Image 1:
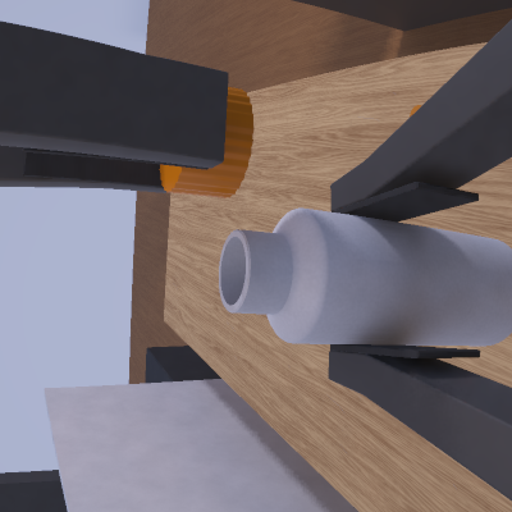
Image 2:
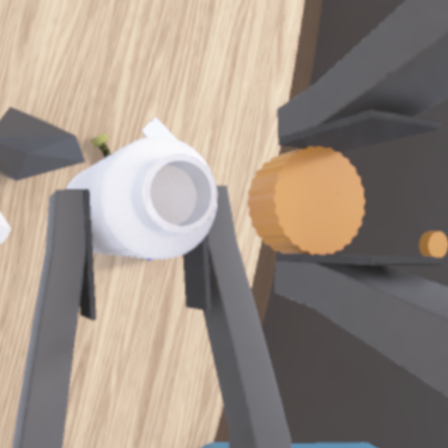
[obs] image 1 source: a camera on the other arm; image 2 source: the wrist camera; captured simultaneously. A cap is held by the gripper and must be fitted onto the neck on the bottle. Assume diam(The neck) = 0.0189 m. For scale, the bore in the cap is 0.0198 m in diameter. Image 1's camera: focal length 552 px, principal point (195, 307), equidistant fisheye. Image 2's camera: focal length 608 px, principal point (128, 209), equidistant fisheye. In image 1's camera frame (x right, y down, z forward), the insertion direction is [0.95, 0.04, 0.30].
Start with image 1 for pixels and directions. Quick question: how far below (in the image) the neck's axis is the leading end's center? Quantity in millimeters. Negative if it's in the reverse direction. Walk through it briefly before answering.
Leading end at (231, 143), neck at (232, 270)
Gap along the axis ≈ 2.3 mm
Pushed straight on, it lands at (241, 144)
Its miss has a component of 126.7 px up in the image
Scale that way ≈ 4.43 px/mm
Offset = 126.7 / 4.43 = 28.6 mm
Answer: -28.6
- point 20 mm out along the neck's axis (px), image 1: (145, 264)
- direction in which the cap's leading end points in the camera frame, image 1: [0.95, 0.04, 0.30]
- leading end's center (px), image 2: (292, 203)
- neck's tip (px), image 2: (181, 193)
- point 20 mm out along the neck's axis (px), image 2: (214, 185)
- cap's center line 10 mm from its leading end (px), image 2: (313, 201)
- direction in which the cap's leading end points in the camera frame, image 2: [-0.25, 0.05, 0.97]
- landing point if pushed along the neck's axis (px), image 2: (287, 204)

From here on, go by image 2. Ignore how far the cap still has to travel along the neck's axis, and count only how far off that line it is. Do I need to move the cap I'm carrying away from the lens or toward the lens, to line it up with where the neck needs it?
I need to move it toward the lens.

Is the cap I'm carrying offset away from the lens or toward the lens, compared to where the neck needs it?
It's offset away from the lens.
